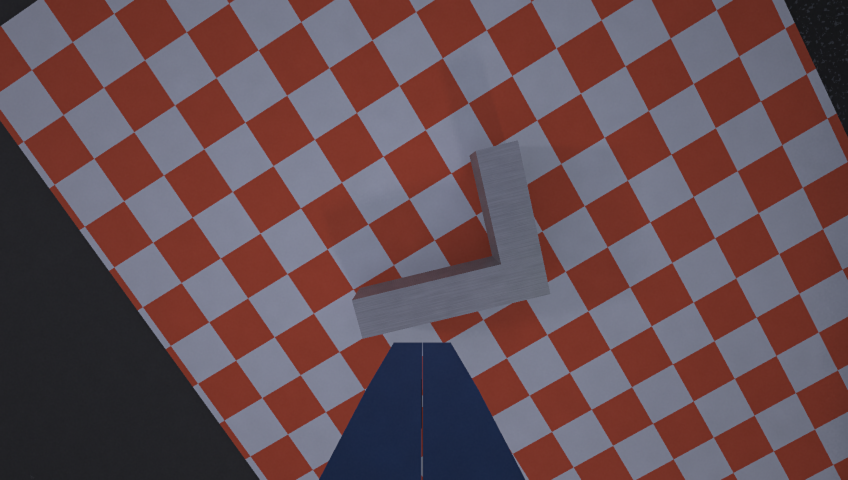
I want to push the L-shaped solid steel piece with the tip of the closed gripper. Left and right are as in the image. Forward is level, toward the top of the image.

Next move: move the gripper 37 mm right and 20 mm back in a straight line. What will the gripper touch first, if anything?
Nothing
